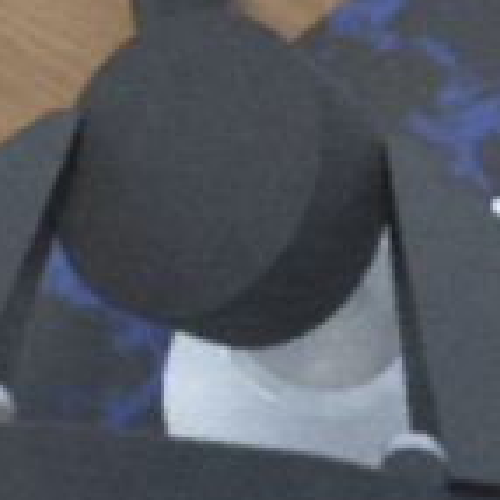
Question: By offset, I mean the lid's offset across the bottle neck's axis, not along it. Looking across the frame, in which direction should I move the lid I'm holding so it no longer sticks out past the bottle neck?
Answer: To the right.
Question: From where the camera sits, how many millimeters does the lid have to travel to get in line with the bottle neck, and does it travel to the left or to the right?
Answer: 12.0 mm, to the right
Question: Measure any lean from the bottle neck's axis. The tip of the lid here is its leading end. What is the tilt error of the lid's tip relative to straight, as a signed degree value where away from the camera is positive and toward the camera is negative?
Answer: +17°
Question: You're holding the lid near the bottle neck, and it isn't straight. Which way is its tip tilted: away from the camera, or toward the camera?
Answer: away
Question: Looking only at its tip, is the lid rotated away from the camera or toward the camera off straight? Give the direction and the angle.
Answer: Away from the camera, 17°
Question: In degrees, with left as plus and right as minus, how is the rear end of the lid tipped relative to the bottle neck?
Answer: +28°
